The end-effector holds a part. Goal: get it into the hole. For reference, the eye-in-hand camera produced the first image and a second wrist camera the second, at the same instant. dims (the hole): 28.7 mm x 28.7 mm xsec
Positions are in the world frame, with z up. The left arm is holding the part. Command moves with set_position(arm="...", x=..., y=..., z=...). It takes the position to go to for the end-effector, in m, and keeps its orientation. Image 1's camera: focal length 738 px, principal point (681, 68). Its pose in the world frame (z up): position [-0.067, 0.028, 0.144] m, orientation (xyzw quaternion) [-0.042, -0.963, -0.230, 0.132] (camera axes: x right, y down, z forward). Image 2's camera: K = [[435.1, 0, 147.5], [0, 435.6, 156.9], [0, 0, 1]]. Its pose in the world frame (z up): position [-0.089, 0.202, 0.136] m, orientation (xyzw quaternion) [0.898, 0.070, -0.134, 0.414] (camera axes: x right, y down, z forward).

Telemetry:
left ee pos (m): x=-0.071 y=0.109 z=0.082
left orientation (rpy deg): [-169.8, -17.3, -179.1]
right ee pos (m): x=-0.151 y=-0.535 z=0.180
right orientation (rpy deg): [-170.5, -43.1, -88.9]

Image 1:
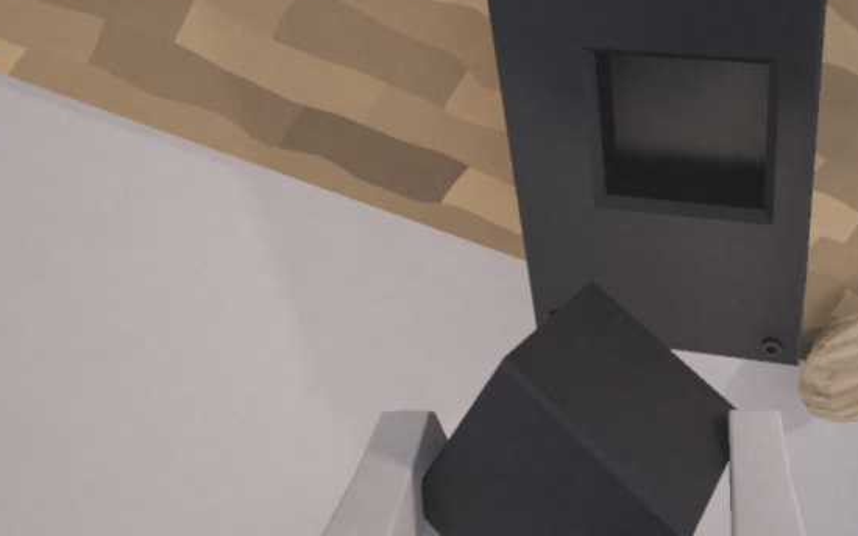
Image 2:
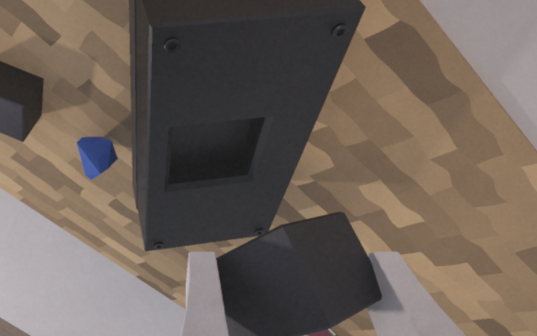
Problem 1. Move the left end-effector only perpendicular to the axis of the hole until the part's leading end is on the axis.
set_position(arm="left", x=-0.072, y=0.092, z=0.082)

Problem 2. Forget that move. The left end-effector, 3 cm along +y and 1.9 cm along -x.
set_position(arm="left", x=-0.090, y=0.139, z=0.082)
